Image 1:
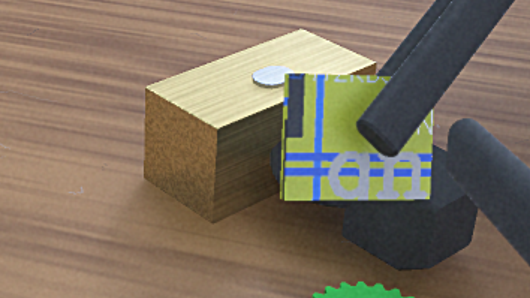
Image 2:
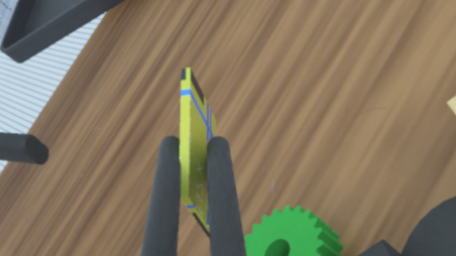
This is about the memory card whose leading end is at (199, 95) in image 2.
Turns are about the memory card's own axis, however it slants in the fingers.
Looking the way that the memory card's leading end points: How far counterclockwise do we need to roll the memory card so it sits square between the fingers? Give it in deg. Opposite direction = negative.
-16
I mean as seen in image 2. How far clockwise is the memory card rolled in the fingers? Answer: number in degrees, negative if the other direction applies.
-16
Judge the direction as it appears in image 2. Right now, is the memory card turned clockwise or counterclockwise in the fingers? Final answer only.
Counterclockwise
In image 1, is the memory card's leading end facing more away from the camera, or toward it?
Toward
